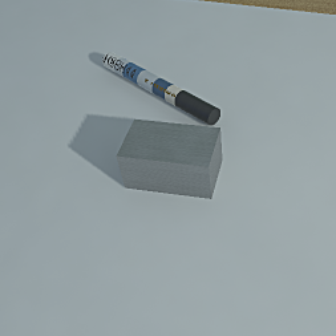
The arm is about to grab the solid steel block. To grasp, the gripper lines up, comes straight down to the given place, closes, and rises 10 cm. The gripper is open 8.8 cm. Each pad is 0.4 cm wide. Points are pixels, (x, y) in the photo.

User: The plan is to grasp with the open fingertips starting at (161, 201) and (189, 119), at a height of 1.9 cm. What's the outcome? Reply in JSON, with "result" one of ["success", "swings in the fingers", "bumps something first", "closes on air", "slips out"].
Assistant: {"result": "success"}
